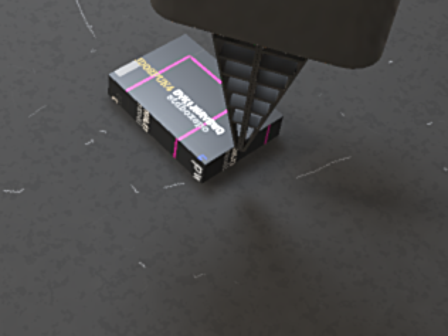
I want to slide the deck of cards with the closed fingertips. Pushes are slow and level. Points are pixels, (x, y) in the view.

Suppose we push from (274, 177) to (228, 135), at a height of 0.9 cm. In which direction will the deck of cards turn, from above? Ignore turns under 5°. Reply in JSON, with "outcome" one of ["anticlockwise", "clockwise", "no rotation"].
{"outcome": "no rotation"}
